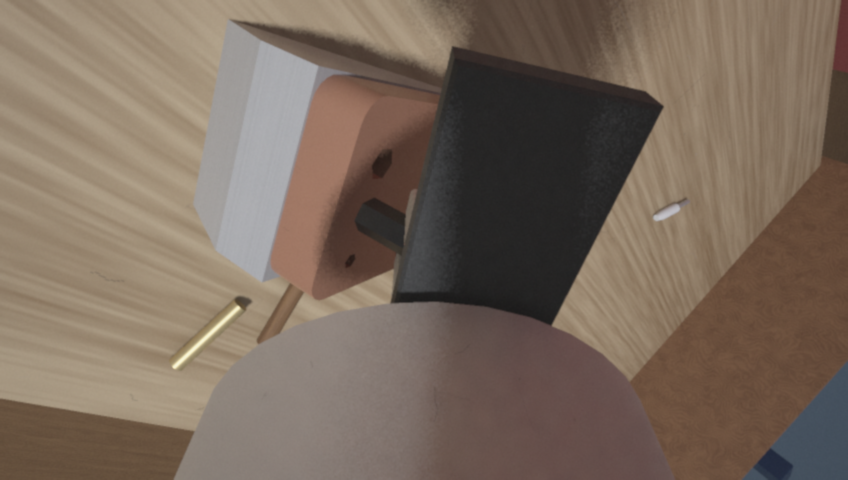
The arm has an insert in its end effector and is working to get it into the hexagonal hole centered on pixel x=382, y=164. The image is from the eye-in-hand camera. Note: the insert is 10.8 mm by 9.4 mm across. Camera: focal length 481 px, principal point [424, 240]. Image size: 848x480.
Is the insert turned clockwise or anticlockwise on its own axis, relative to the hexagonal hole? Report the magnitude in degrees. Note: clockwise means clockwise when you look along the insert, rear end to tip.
Anticlockwise, 14°
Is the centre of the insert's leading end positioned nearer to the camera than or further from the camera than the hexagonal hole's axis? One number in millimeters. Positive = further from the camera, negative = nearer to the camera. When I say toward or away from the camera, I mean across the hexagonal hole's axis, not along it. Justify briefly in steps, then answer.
Tip at [366, 213], hexagonal hole at [382, 164]
Gap along the axis ≈ 7.0 mm
Pushed straight in, it lands at [347, 203]
Its miss has a component of 12.4 px nearer to the camera
Scale that way ≈ 1.66 px/mm
Offset = 12.4 / 1.66 = 7.5 mm
Answer: -7.5
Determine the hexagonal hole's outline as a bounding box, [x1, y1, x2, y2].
[372, 148, 392, 179]
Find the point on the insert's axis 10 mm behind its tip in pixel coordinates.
[393, 229]
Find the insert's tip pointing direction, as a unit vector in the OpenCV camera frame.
[-0.82, -0.46, 0.35]
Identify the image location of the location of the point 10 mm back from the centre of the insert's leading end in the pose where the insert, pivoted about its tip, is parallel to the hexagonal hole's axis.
[393, 229]
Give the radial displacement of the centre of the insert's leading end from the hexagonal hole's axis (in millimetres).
17.1 mm
